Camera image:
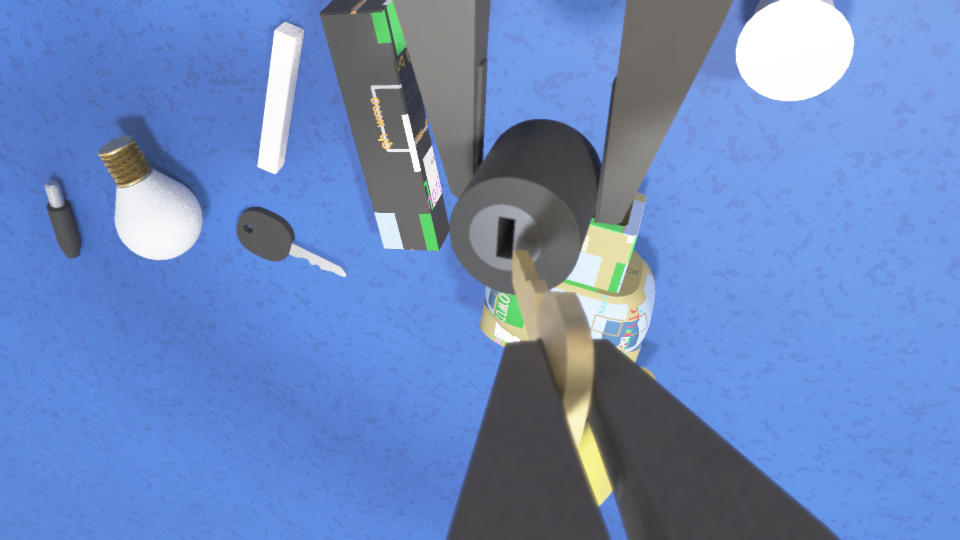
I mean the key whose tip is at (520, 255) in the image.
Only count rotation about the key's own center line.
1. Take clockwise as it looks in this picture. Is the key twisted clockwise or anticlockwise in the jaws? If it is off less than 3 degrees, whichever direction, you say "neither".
clockwise

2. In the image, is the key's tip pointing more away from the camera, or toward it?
away
